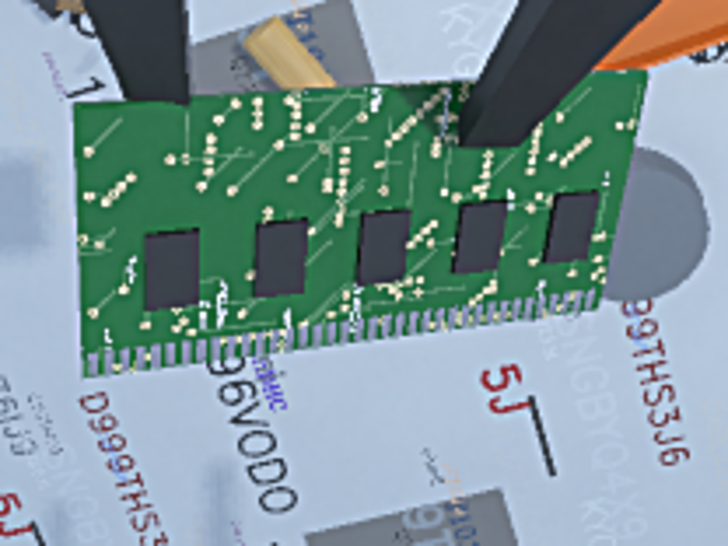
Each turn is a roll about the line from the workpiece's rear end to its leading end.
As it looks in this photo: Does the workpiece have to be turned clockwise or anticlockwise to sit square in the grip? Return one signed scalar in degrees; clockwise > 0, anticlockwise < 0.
14
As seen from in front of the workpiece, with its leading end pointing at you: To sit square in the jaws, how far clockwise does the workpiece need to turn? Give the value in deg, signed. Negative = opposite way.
-14
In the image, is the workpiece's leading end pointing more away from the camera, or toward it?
away
